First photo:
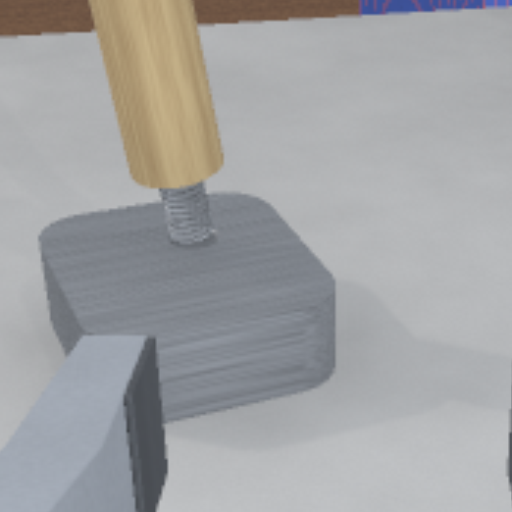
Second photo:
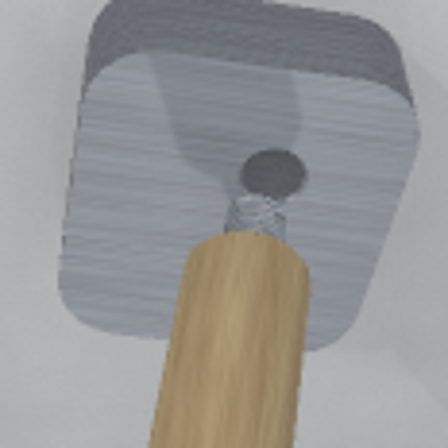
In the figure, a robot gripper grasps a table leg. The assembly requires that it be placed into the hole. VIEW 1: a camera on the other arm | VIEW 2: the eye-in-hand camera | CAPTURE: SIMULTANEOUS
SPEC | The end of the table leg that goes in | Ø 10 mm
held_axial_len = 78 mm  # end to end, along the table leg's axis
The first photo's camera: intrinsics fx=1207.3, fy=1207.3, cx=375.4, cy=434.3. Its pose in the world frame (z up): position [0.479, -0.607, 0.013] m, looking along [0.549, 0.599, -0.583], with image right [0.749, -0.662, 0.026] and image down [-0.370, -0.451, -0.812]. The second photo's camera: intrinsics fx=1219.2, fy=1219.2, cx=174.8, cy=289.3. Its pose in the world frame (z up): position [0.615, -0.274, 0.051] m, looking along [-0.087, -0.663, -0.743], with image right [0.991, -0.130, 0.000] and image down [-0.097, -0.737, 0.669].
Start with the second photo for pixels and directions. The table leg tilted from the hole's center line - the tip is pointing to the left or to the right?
Right

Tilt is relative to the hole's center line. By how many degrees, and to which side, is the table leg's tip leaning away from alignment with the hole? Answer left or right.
8 degrees, right

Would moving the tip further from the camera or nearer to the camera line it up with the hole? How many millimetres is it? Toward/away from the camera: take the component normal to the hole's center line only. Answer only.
Nearer, 5 mm

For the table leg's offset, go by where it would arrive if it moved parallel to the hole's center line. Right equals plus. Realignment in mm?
3 mm

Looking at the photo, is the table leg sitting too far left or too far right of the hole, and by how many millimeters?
Too far left, 3 mm
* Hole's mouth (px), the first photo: (193, 236)
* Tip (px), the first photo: (191, 232)
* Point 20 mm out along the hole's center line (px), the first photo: (187, 152)
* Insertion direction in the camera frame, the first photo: [-0.03, 0.81, 0.58]
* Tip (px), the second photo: (256, 216)
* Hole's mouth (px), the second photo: (273, 177)
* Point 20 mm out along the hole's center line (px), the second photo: (280, 256)
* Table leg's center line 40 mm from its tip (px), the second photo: (229, 391)
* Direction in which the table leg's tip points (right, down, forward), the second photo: [0.14, -0.66, 0.73]
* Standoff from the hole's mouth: 4 mm
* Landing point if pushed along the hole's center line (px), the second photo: (255, 202)
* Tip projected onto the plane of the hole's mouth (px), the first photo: (193, 248)
